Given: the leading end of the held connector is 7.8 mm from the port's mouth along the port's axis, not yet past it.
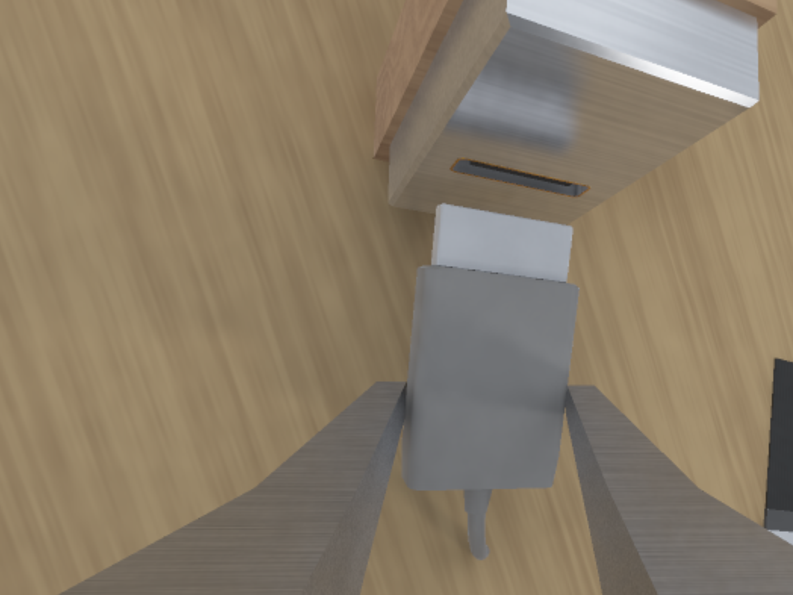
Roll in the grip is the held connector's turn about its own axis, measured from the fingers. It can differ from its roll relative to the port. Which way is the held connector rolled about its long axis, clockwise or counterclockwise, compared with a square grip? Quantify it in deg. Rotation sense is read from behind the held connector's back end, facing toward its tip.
clockwise, 18°
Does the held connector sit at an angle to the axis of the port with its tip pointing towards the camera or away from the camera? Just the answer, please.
towards
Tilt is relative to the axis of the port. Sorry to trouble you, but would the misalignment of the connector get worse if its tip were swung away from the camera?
No
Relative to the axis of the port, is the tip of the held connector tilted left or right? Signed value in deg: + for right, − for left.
5
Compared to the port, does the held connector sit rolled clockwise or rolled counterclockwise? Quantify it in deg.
counterclockwise, 2°
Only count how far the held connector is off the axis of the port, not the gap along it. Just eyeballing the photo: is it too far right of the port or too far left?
It's too far left.
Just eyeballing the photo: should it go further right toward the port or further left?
It should go further right.
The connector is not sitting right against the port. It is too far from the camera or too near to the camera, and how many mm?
Too near to the camera, by 1.5 mm.
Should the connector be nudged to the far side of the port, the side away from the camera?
Yes
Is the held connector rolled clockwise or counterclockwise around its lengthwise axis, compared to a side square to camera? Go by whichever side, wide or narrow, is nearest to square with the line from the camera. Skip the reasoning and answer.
clockwise
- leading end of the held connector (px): (507, 216)
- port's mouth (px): (522, 178)
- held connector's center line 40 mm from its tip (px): (484, 431)
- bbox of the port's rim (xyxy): [451, 158, 589, 196]
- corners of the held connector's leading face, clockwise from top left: (435, 205), (442, 203), (574, 226), (563, 228)
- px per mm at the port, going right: 5.4
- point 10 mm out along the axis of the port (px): (521, 231)
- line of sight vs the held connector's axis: 83°
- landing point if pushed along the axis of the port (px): (507, 174)
